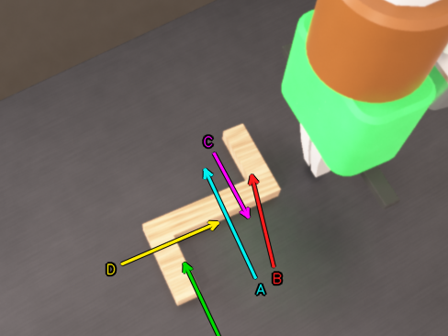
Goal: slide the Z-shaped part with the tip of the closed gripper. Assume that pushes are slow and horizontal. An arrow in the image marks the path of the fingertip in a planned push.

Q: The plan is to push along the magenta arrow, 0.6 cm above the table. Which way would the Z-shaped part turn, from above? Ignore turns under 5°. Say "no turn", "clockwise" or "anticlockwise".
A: clockwise
